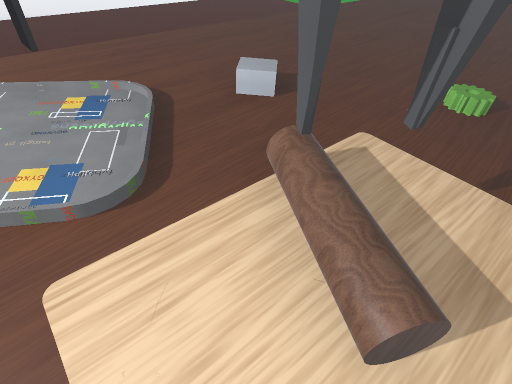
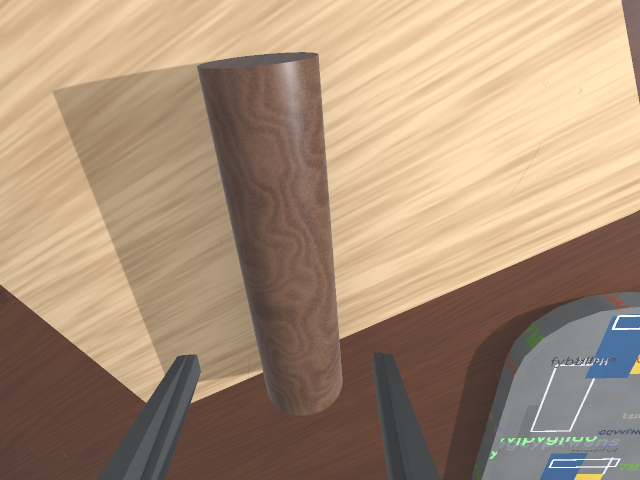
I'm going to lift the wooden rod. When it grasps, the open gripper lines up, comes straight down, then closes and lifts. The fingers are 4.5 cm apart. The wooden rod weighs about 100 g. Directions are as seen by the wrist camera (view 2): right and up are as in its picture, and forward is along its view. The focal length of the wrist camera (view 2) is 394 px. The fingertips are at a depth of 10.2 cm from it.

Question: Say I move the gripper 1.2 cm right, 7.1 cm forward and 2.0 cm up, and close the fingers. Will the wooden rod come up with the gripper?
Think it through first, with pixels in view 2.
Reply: Open fingertips: [275, 265] and [377, 264]
Their height above the table: 1.0 cm
Way in: a finger hits the wooden rod at [266, 297].
Answer: No.

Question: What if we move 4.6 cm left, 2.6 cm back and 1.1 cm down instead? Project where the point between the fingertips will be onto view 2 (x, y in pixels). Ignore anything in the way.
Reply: [40, 457]
